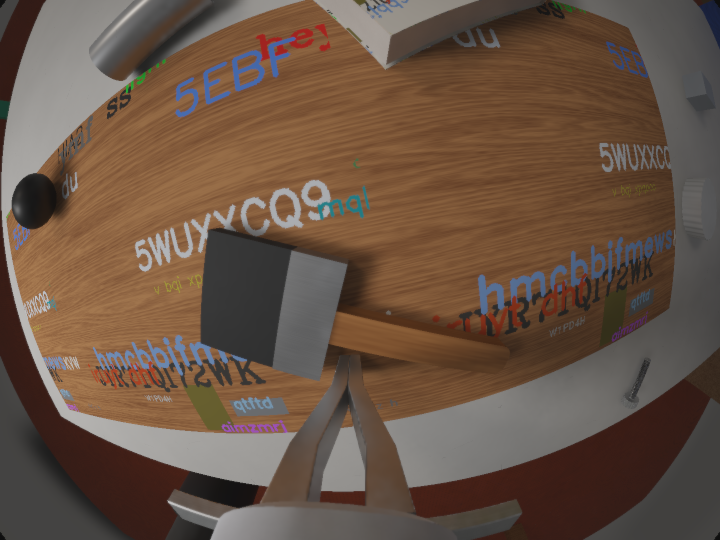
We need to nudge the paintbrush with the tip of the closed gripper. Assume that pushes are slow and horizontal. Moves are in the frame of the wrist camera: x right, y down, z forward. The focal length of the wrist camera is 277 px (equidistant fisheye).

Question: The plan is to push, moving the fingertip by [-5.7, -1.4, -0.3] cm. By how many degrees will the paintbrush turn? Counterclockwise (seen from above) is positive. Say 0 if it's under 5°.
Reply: -27

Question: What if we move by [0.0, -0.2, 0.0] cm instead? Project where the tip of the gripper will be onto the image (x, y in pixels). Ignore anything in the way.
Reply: [350, 363]

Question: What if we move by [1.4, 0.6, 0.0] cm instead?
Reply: [376, 375]
